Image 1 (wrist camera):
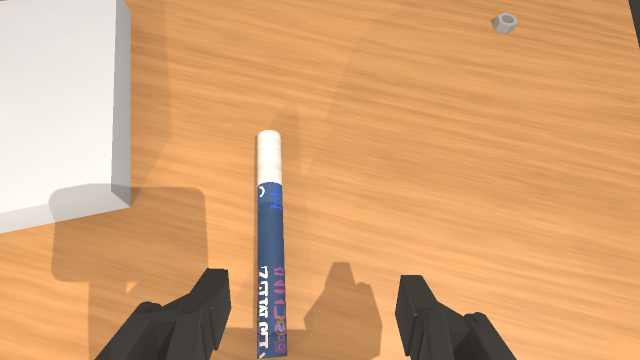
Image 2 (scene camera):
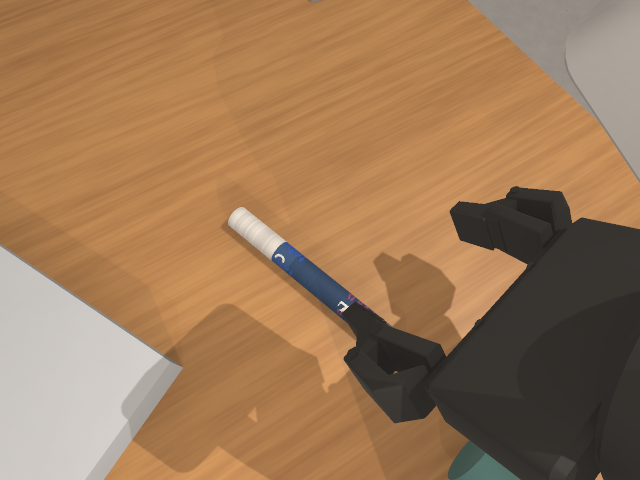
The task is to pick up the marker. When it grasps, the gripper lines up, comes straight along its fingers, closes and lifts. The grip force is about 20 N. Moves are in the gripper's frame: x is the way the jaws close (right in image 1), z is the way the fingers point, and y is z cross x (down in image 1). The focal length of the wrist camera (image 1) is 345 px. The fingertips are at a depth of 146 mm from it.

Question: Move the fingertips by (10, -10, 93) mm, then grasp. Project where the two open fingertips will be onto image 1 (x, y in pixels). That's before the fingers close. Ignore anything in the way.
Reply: (278, 180) and (386, 184)

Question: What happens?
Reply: A finger hits the marker on the way in.
